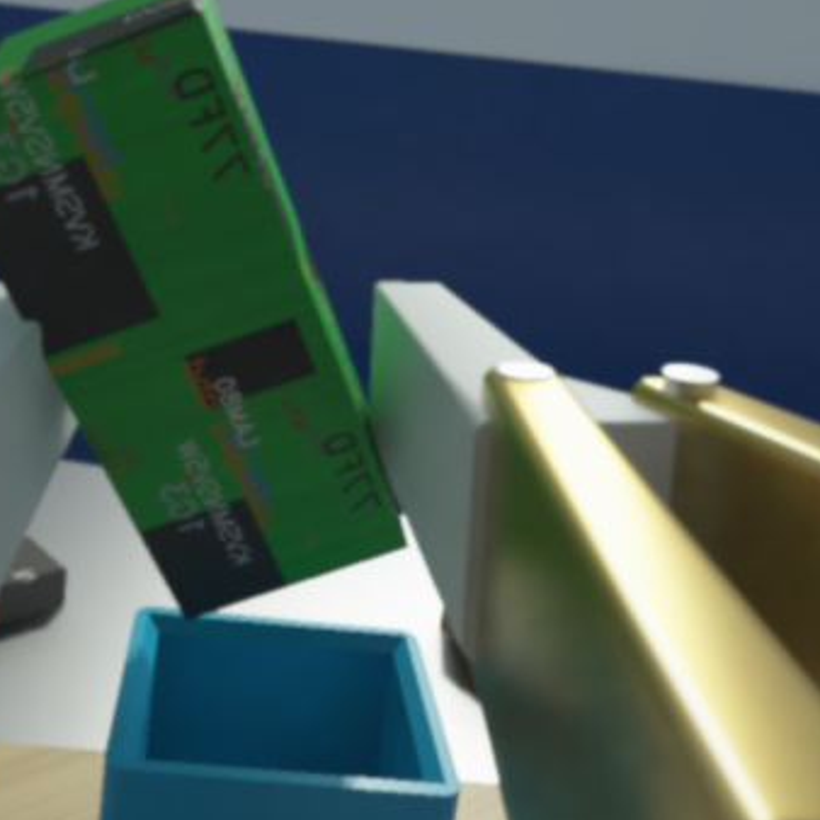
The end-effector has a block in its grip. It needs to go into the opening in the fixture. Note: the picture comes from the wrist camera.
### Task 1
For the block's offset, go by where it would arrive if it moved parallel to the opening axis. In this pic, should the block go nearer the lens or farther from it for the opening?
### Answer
Nearer
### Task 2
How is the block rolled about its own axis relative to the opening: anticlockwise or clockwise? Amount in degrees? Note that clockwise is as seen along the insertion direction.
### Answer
anticlockwise, 1.1 degrees
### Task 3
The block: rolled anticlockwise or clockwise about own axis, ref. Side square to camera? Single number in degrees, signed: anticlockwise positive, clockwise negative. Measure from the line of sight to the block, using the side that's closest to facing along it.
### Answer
-11.6
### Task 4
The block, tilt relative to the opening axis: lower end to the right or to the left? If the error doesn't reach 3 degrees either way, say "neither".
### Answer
right
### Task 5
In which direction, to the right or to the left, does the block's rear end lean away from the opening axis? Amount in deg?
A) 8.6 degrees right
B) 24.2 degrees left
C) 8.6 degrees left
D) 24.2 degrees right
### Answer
B
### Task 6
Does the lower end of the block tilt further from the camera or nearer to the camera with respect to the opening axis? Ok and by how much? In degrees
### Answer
further, 20.0 degrees
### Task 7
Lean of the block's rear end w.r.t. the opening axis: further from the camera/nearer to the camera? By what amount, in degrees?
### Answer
nearer, 20.0 degrees
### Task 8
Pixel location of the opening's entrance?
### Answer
(280, 688)
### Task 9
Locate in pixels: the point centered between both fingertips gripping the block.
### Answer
(225, 355)
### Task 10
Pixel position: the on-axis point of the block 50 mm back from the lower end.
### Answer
(161, 240)
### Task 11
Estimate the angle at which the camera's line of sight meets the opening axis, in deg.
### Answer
56.7 degrees
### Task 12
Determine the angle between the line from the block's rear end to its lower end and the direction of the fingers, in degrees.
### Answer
74.1 degrees
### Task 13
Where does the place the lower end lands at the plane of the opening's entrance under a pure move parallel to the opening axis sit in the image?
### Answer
(276, 639)
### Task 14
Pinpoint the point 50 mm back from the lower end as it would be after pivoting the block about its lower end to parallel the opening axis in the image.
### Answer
(331, 191)
